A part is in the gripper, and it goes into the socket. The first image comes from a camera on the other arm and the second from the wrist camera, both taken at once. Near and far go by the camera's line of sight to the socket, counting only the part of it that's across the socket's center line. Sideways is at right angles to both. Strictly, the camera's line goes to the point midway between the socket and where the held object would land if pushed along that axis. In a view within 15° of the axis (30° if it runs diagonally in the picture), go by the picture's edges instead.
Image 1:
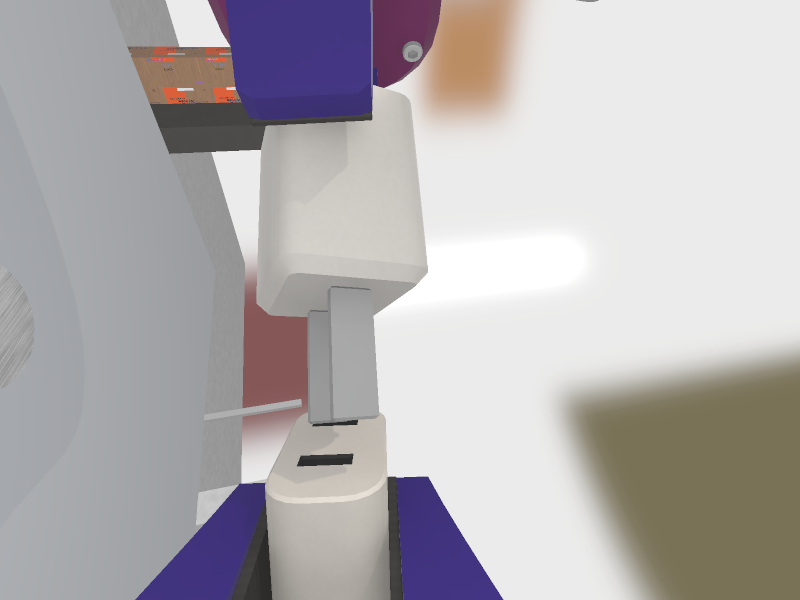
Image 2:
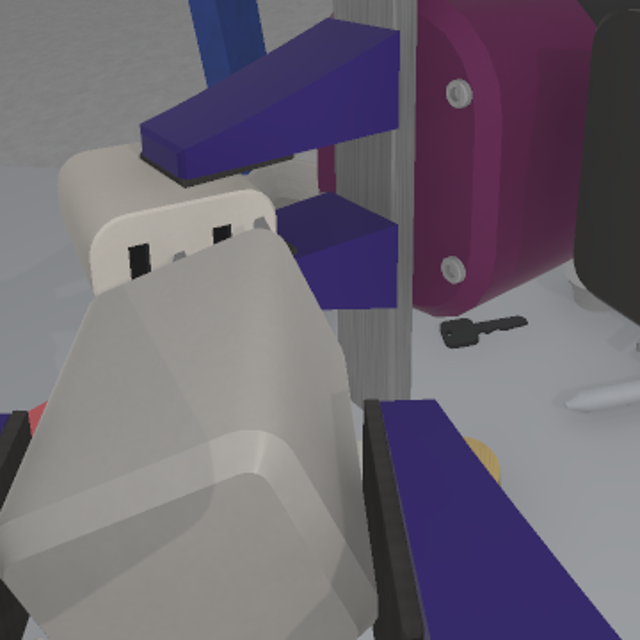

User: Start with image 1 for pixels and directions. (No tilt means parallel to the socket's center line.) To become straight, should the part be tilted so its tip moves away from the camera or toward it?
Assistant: It should be tilted so its tip moves away from the camera.
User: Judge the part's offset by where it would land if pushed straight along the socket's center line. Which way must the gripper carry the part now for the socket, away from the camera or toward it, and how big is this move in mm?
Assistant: Away from the camera, 5.6 mm.
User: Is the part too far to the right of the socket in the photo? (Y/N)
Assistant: Y
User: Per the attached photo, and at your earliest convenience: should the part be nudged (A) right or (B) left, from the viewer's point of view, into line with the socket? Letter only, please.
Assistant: B
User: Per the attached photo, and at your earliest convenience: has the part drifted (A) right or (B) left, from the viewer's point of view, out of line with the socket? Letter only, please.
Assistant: A
